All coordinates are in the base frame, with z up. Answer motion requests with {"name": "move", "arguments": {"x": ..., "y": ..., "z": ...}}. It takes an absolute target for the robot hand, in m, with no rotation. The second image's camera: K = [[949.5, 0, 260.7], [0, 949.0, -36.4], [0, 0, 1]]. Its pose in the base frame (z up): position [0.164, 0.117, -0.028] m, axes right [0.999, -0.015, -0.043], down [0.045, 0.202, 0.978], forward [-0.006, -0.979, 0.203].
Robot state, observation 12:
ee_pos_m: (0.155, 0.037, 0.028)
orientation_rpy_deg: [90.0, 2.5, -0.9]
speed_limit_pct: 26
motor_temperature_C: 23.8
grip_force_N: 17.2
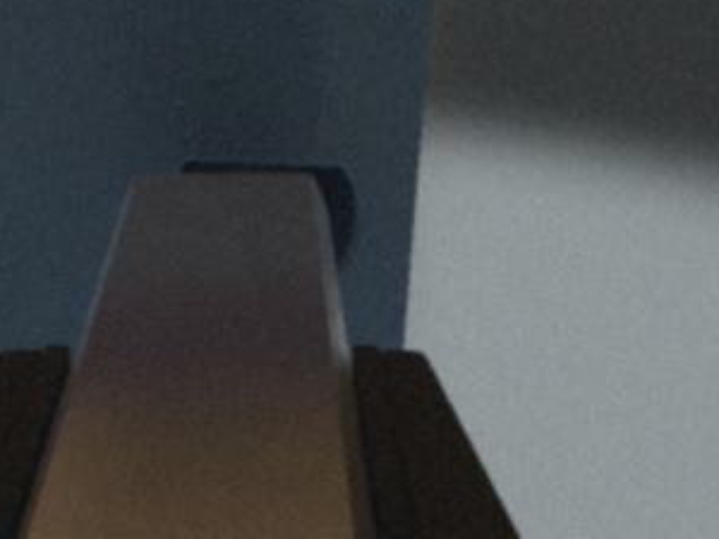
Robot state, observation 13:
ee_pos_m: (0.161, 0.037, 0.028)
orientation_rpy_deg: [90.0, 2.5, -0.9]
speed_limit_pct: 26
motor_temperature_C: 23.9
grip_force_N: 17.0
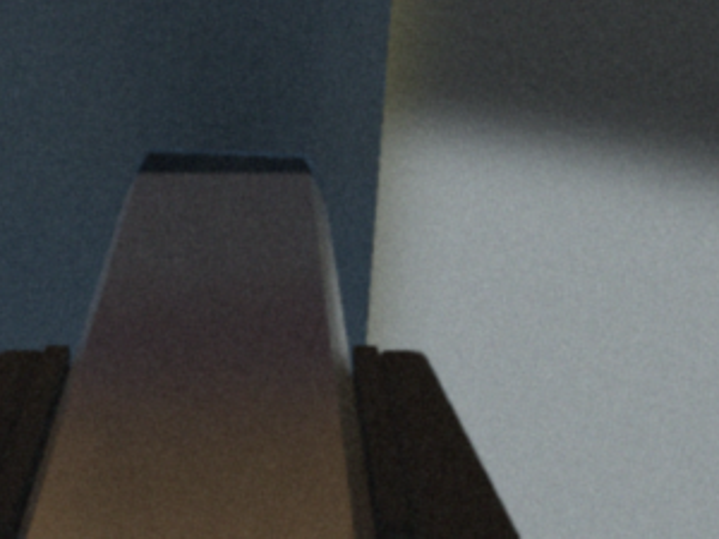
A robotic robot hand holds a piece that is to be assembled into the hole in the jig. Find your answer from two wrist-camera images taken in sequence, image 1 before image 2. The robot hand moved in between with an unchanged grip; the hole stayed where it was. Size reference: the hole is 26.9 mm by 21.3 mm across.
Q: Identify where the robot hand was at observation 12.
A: (0.155, 0.037, 0.028)
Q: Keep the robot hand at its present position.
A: {"name": "move", "arguments": {"x": 0.161, "y": 0.037, "z": 0.028}}
